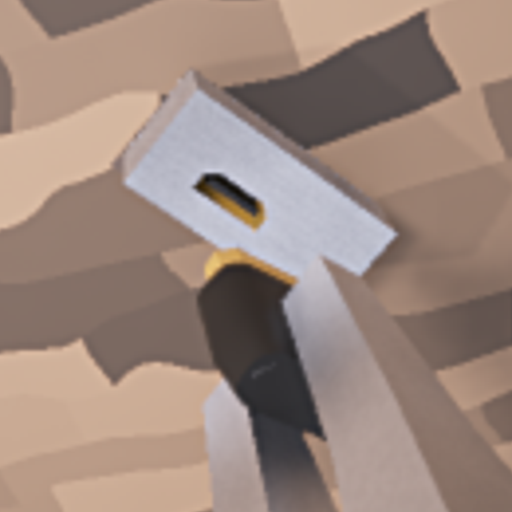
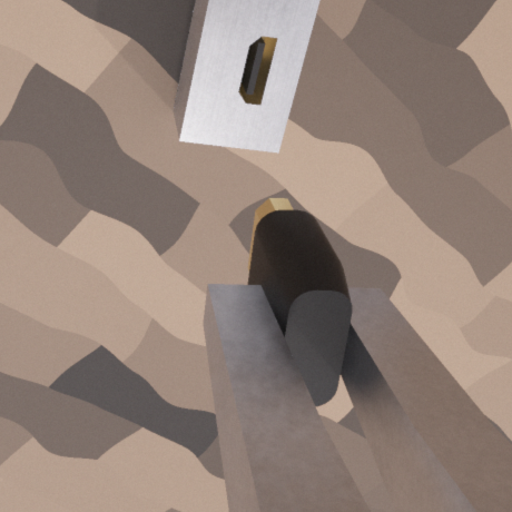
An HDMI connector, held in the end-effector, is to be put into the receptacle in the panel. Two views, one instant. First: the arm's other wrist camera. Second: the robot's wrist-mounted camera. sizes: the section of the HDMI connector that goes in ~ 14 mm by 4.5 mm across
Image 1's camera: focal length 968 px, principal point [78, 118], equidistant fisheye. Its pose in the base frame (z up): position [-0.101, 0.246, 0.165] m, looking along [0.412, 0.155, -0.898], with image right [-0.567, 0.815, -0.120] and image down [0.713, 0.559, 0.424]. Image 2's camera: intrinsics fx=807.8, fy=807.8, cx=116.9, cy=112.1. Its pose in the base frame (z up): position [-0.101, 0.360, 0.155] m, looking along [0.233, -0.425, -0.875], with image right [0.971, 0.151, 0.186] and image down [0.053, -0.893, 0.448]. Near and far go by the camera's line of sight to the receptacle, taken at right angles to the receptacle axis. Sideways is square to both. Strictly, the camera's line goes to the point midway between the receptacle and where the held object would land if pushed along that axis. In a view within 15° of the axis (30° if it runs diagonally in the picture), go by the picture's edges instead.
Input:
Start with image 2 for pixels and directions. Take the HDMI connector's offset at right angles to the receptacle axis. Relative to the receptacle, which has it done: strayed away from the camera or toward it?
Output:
away

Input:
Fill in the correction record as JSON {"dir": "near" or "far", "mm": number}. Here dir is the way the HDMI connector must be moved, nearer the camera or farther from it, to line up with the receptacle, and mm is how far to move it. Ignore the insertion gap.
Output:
{"dir": "near", "mm": 3.5}

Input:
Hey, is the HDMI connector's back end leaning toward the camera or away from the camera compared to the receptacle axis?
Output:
toward

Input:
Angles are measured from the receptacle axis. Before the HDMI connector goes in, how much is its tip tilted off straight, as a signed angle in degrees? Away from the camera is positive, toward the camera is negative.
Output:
+4°

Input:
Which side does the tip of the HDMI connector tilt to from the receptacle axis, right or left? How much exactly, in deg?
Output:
left, 2°

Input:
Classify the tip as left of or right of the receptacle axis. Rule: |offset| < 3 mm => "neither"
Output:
left

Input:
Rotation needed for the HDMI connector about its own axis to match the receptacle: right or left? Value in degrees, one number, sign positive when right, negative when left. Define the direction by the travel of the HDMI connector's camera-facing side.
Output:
5

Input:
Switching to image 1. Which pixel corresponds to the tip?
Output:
[257, 275]

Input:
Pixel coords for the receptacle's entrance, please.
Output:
[233, 199]

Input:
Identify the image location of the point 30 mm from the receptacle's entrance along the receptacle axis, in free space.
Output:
[256, 277]

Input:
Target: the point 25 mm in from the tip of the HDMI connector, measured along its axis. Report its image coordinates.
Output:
[305, 391]

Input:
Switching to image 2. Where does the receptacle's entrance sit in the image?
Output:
[256, 70]

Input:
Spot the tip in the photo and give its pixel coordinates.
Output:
[266, 239]

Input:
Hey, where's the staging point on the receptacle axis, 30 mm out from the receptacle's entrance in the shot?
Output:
[290, 140]

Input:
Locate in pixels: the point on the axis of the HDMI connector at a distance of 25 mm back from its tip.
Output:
[310, 343]

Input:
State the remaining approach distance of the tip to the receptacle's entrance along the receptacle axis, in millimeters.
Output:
48.0 mm

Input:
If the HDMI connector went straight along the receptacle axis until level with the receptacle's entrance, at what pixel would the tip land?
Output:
[218, 103]

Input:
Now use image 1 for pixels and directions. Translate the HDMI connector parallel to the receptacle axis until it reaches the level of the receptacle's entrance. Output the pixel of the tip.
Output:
[219, 148]

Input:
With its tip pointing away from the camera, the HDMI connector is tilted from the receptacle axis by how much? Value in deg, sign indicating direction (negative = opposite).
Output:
-4

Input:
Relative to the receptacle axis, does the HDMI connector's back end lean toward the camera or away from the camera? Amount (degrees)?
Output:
away, 4°

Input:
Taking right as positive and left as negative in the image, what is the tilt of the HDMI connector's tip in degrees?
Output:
-3°

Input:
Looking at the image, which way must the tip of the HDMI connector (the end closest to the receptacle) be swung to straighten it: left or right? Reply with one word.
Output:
right
